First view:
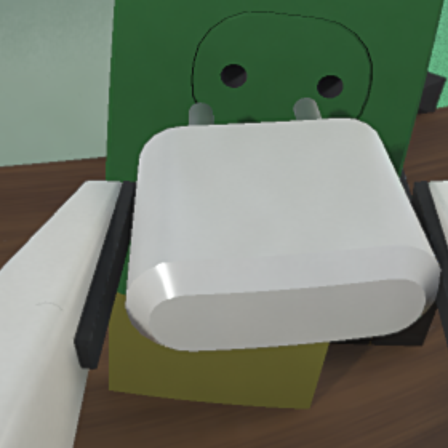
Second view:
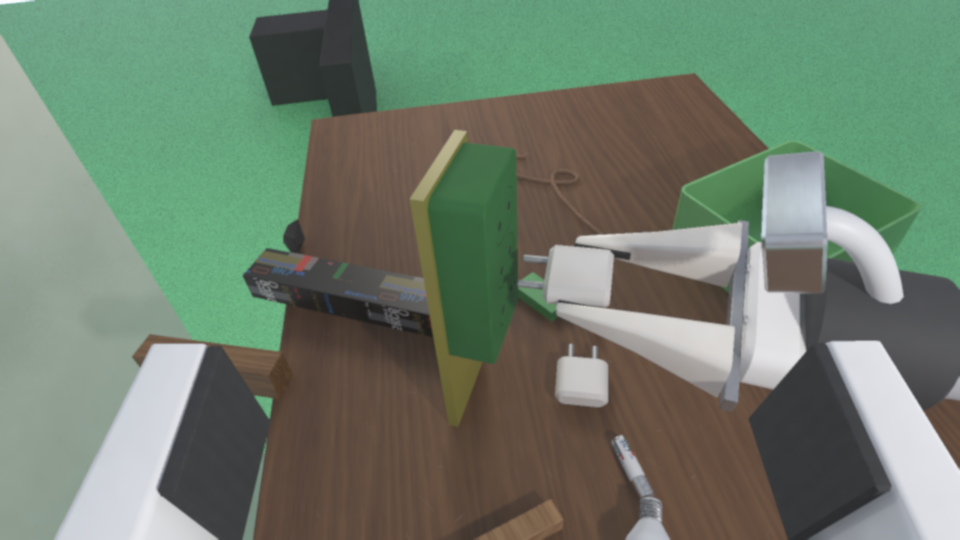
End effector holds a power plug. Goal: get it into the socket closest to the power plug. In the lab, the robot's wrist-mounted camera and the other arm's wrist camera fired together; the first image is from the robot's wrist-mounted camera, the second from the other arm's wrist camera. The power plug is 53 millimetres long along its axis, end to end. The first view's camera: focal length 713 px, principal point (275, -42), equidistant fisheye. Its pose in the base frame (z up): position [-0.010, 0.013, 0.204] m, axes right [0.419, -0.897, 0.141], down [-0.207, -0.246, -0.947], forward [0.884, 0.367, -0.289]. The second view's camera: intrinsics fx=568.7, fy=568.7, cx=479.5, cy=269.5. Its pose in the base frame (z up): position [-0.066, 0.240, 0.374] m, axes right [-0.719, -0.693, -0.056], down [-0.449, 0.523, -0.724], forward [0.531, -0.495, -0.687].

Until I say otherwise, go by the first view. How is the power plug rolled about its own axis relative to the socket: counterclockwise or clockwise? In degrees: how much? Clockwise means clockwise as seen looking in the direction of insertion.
8 deg counterclockwise
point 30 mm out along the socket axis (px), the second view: (555, 268)
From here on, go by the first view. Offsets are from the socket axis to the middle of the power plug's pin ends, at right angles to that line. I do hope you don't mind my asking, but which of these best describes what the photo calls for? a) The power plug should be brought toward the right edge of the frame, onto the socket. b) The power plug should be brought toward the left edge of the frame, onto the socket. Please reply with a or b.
a
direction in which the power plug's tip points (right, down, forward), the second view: [-0.97, -0.10, 0.21]
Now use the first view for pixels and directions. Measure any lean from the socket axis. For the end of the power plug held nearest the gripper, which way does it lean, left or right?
right
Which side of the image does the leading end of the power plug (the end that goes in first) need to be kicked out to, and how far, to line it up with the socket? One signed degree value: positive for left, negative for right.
-5°
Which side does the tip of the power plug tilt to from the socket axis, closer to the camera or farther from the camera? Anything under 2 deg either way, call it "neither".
neither
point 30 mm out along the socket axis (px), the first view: (289, 167)
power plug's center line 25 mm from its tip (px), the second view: (562, 274)
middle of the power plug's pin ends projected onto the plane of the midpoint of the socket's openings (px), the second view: (503, 267)
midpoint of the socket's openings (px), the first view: (282, 81)
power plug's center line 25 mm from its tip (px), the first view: (266, 188)
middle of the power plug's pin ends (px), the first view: (253, 109)
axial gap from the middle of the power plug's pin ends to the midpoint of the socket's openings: 10 mm
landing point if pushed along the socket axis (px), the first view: (253, 83)
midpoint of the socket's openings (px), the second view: (505, 260)
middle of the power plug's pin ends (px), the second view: (520, 270)
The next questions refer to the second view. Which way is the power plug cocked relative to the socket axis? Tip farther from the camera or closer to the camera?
closer
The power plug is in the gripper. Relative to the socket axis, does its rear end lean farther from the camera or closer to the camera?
farther
